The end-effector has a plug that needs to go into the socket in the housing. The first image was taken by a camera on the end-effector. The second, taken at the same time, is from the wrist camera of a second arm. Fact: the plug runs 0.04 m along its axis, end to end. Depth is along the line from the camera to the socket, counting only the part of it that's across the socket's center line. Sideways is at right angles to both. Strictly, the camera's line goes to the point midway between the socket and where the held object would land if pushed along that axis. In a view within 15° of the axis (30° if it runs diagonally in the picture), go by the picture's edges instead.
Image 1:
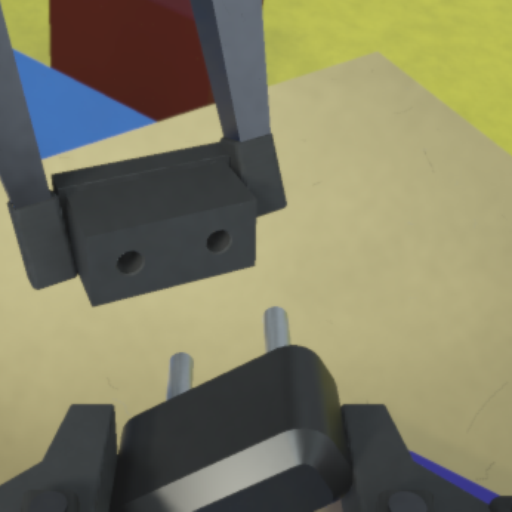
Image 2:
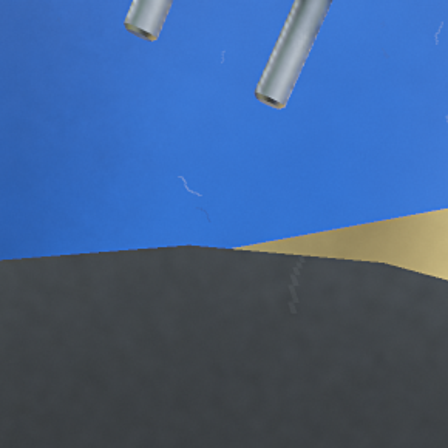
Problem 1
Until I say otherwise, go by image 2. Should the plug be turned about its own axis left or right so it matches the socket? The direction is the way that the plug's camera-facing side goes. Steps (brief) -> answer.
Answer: Across its tip, its midline runs from (123, 27) to (280, 110)
Matched to the socket, that would run from (120, 32) to (291, 108)
So it's rolled about 29° right
=> Left
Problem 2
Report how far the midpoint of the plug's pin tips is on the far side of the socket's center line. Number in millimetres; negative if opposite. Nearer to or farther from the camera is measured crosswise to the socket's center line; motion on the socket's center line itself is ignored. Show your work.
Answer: Image 2: tip at (205, 70), socket at (196, 295)
Image 1: tip at (227, 338), socket at (175, 252)
Let g be the gap along the axis, d the offset away from image 2's camera, and s the offset to the right in image 2
s ≈ 0.0 mm
In image 2 it looks 27.6 mm out along the axis: 1.0 g - 0.03 d = 27.6
In image 1 it looks 17.6 mm out along the axis: 0.63 g + 0.73 d - 0.25 s = 17.6
Solving: g = 27.6 mm, d = 0.3 mm
=> 0.3
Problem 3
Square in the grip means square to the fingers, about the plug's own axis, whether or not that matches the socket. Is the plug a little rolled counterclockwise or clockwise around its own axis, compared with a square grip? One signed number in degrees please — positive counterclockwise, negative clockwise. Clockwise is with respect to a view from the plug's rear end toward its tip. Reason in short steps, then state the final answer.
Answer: Across its tip, its midline runs from (123, 27) to (280, 110)
Square in the fingers, that would run from (120, 32) to (291, 108)
So it's rolled about 30° counterclockwise
=> 30
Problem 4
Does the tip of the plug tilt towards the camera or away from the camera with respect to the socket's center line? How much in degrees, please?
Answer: Away, 7 degrees
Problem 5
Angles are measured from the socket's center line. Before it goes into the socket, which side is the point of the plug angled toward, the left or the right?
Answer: It's angled toward the left.
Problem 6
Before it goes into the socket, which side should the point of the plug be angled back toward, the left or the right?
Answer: It should be angled back toward the right.
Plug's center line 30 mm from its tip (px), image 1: (227, 466)
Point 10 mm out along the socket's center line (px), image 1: (192, 280)
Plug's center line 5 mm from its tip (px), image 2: (222, 31)
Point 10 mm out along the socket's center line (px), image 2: (199, 215)
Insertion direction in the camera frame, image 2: [-0.04, 1.00, 0.06]
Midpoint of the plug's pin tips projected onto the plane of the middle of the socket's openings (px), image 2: (196, 295)
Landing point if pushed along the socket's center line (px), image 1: (175, 252)
